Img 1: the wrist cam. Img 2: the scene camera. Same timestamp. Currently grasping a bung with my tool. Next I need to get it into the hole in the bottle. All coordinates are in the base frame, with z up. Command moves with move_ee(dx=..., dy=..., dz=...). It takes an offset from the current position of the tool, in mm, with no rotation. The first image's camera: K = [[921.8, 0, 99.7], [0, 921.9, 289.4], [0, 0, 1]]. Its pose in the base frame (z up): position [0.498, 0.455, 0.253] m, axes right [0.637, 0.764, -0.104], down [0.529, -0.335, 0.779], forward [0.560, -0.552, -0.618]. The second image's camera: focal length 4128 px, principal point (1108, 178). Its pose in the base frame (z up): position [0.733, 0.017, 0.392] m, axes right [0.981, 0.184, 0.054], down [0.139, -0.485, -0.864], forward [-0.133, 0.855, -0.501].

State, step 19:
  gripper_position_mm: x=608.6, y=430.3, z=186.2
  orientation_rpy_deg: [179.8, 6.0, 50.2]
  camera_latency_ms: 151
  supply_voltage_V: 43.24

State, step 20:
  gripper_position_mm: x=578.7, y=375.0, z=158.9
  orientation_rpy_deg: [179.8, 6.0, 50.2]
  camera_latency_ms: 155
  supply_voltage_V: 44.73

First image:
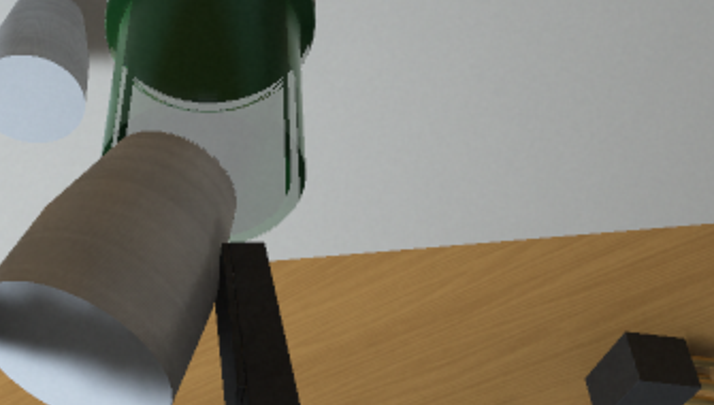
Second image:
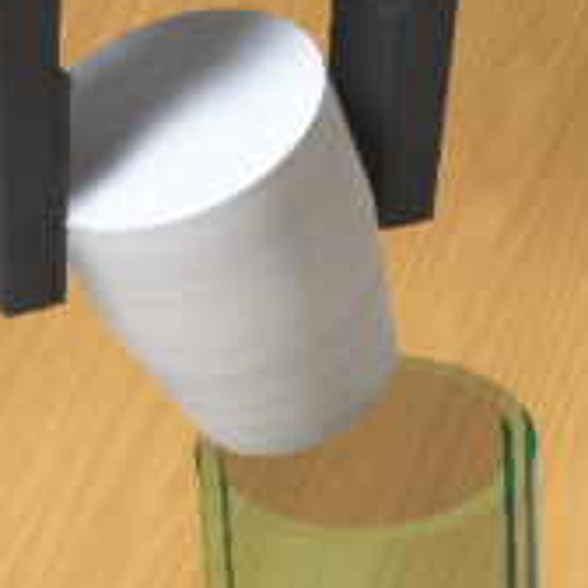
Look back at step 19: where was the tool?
x=608.6, y=430.3, z=186.2
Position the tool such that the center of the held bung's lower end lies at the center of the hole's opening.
move_ee(dx=8.0, dy=0.3, dz=-8.1)
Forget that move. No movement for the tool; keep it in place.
move_ee(dx=0.0, dy=0.0, dz=0.0)
